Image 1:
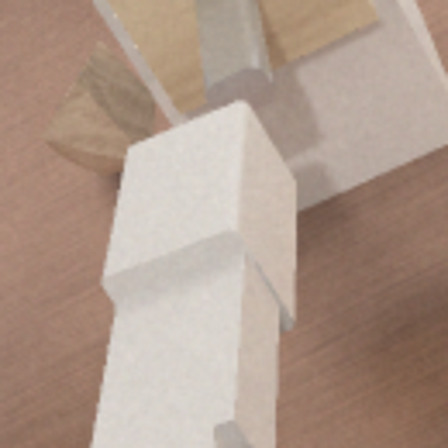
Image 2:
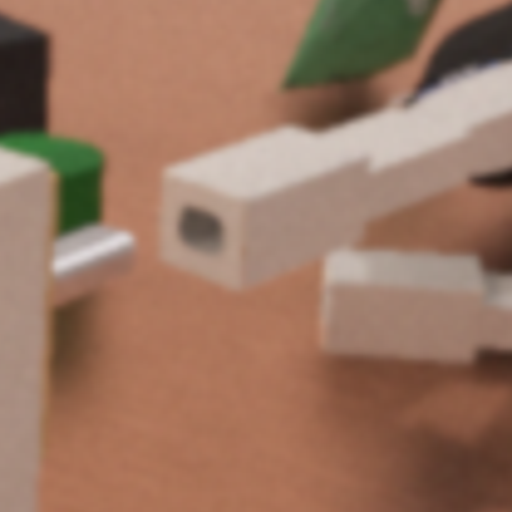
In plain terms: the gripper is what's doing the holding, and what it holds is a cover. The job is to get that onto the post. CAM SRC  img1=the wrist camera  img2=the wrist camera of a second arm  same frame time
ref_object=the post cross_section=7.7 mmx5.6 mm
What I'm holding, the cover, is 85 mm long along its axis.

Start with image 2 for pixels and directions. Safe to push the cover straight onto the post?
Not yet. Swing the cover's tail end 7 degrees away from the camera, pivoting on its leading end. Move the cover 2 mm up in the image and 4 mm away from the camera. Then push it straight on.
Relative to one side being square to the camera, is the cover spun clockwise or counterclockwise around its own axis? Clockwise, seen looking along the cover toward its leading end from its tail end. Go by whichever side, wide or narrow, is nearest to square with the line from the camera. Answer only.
Counterclockwise
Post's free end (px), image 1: (240, 94)
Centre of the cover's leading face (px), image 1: (211, 167)
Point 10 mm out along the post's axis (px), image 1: (247, 139)
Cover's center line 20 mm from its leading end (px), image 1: (200, 280)
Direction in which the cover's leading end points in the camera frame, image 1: [0.16, -0.47, 0.87]
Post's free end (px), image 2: (110, 250)
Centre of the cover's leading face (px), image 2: (200, 231)
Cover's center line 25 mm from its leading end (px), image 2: (329, 182)
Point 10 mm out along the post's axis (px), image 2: (160, 230)
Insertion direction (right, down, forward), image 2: [-0.70, 0.37, -0.61]
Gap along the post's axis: 13 mm
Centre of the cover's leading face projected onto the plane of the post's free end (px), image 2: (138, 257)
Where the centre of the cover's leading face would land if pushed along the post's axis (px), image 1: (205, 108)
